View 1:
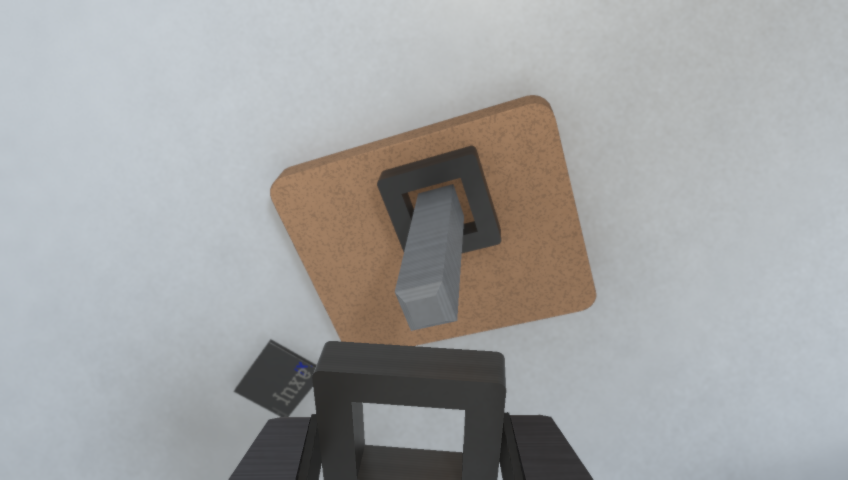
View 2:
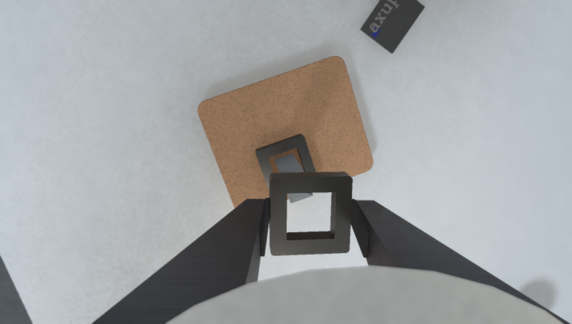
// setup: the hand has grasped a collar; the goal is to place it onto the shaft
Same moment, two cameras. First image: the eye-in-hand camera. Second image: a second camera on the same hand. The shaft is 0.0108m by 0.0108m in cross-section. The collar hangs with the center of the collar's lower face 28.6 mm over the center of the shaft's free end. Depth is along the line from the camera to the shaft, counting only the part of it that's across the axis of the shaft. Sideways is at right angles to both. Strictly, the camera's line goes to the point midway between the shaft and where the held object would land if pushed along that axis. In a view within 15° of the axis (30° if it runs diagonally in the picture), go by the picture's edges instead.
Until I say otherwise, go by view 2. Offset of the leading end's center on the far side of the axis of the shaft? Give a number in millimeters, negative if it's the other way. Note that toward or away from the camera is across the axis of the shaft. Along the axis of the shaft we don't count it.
-0.5
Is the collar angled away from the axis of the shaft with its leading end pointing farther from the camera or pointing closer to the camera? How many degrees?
0 degrees
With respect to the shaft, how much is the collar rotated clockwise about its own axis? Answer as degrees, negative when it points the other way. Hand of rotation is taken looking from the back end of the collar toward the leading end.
+19
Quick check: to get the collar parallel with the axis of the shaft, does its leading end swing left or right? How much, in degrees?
0 degrees
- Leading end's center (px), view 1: (413, 412)
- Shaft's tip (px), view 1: (425, 312)
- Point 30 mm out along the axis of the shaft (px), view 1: (409, 416)
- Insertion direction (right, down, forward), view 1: [0.09, -0.48, 0.87]
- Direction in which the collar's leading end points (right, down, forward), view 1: [0.09, -0.47, 0.88]
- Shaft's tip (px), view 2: (298, 190)
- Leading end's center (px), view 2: (307, 209)
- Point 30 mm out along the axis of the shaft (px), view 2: (309, 211)
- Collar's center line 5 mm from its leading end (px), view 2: (310, 214)
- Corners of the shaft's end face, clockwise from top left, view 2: (289, 185), (303, 180), (308, 194), (294, 199)
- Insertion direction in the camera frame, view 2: [-0.10, -0.20, 0.97]
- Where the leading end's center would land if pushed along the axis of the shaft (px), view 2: (297, 189)
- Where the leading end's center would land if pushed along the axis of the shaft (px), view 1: (427, 313)
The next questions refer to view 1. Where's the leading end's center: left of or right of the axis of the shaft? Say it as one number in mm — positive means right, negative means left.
+0.5
